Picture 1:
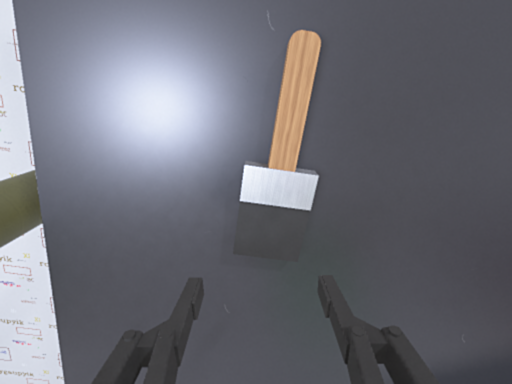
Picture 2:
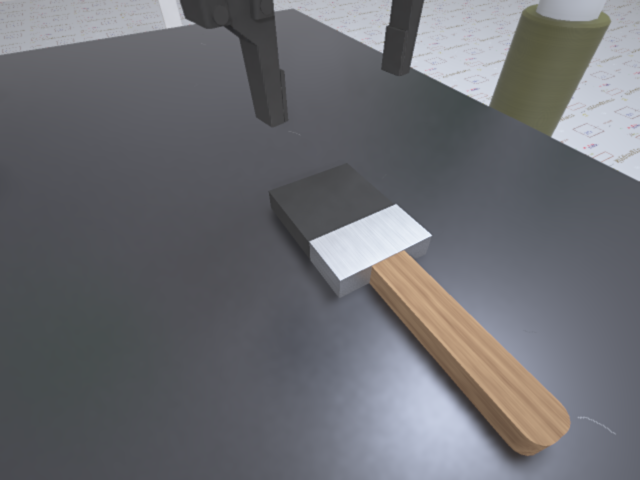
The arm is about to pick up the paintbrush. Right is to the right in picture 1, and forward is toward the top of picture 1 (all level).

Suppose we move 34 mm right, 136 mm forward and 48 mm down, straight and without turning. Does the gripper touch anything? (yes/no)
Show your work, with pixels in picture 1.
Path of the gripper's tip: (260, 284) to (322, 26)
Height above the table: 64 mm to 16 mm
Nothing is in the way.
Answer: no
